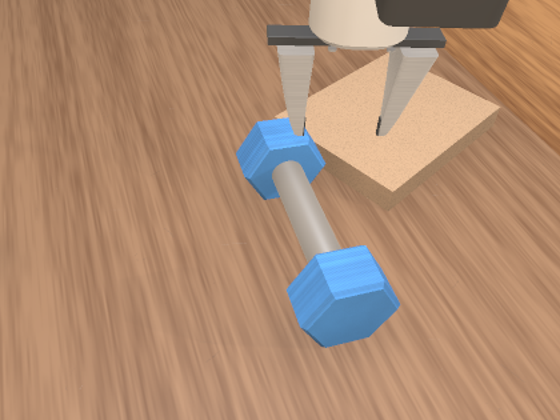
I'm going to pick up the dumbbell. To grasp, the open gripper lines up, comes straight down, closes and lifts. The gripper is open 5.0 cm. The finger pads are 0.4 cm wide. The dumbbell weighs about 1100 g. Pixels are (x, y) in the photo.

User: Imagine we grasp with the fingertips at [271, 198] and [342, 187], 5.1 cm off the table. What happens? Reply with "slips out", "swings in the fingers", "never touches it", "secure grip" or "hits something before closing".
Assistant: never touches it
